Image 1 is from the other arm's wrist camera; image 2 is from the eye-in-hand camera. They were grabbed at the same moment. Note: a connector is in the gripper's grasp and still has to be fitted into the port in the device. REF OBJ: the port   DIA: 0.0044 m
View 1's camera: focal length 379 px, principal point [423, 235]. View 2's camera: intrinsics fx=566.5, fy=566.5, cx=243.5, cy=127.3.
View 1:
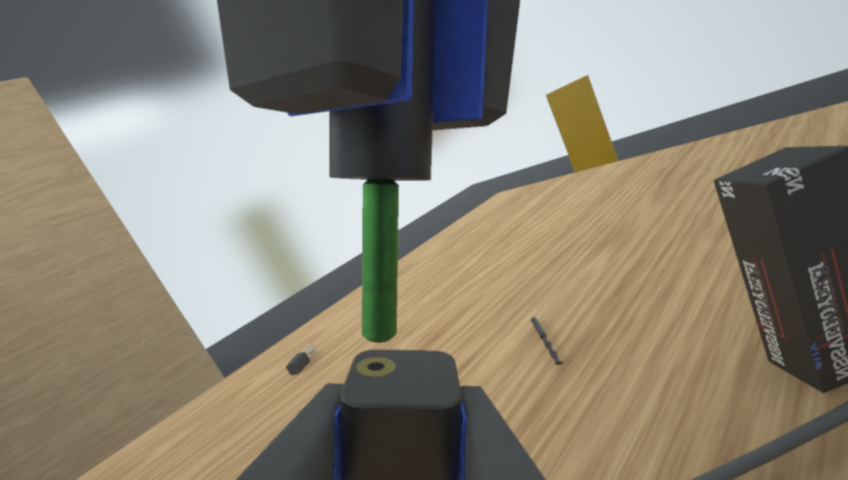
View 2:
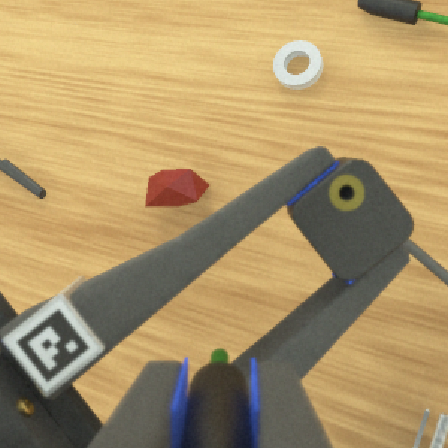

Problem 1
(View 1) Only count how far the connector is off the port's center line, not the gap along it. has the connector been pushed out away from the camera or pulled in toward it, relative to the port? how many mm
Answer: pulled in toward the camera, 46 mm

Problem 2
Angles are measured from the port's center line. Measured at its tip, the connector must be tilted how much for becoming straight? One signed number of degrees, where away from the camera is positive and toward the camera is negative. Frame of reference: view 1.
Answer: +2°

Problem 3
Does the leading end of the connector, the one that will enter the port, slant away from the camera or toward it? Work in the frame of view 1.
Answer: toward
